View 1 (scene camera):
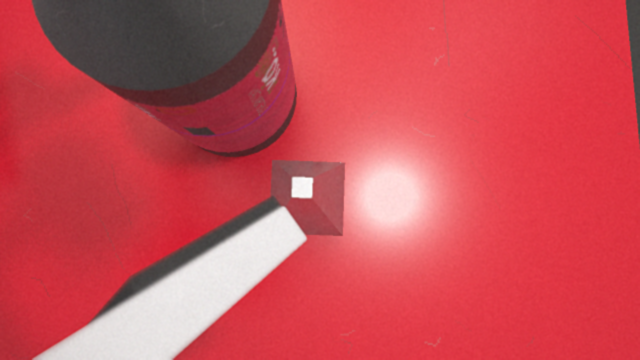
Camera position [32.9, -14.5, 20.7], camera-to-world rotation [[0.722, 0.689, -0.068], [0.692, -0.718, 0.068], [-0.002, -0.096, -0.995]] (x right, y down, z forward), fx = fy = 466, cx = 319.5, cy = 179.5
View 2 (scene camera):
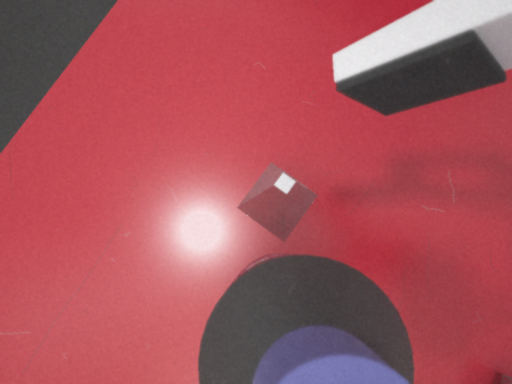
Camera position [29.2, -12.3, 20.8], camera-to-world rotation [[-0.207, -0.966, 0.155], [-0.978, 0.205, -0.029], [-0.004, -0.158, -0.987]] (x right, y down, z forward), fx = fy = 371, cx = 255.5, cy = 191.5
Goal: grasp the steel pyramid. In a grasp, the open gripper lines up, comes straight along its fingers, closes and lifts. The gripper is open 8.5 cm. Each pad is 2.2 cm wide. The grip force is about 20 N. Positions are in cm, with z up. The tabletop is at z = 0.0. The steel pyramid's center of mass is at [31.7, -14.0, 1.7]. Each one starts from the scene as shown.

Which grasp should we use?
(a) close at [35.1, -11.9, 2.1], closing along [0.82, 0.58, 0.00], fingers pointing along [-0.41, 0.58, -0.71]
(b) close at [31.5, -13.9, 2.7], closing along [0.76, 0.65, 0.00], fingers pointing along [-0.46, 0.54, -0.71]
(b)

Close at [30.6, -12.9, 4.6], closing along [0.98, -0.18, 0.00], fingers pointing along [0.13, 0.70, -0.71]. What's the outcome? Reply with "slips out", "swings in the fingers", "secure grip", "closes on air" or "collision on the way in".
collision on the way in
